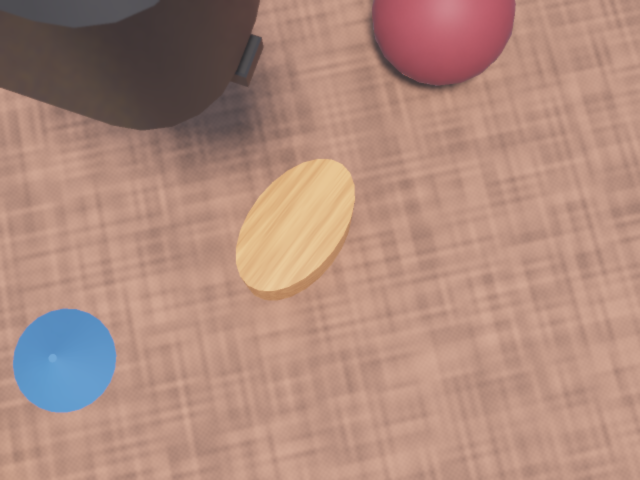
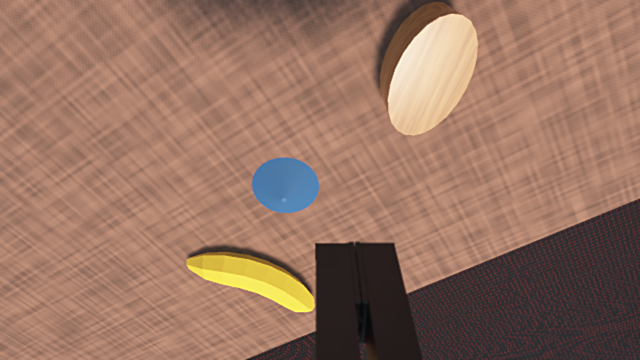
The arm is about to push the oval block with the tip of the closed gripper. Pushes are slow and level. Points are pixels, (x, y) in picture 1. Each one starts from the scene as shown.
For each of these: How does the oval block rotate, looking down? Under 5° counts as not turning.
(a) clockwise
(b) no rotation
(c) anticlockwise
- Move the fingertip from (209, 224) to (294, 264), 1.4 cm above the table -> c
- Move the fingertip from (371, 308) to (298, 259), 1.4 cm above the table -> a
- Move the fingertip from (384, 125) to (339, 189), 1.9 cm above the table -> b
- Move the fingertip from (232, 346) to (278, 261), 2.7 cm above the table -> b
